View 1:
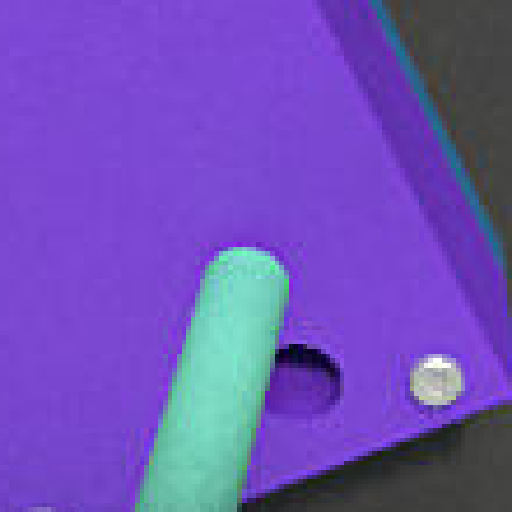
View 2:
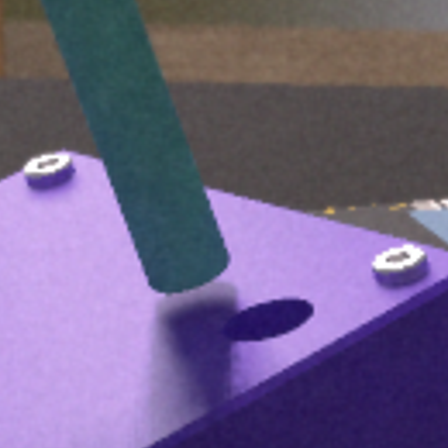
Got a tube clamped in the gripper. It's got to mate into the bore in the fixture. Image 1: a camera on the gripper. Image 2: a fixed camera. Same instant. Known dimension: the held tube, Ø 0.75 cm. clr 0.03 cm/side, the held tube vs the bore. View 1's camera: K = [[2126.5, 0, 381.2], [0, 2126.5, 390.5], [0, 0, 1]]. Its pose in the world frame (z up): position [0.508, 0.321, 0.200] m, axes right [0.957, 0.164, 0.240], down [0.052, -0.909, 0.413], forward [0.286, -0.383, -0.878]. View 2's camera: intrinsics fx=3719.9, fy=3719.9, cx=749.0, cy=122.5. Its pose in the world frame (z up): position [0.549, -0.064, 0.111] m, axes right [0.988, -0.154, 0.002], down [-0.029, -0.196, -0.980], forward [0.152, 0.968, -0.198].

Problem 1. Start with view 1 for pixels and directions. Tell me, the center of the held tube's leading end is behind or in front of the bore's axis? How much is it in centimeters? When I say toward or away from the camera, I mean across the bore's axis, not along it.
In front, 1.1 cm
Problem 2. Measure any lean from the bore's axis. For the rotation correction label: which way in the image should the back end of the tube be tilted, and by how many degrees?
Right, 4.5°
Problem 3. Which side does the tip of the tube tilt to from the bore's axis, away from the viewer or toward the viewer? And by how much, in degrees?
Toward, 3.4 degrees
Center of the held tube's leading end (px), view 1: (246, 285)
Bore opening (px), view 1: (298, 383)
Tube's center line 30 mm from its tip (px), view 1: (189, 498)
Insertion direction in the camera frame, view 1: [0.00, -0.53, 0.85]
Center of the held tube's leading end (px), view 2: (189, 271)
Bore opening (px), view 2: (268, 319)
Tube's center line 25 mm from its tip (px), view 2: (96, 22)
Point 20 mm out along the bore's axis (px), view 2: (211, 108)
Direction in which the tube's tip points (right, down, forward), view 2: [0.25, 0.86, 0.44]
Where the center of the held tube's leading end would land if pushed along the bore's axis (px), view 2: (195, 291)
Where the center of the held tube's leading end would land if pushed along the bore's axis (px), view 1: (247, 274)
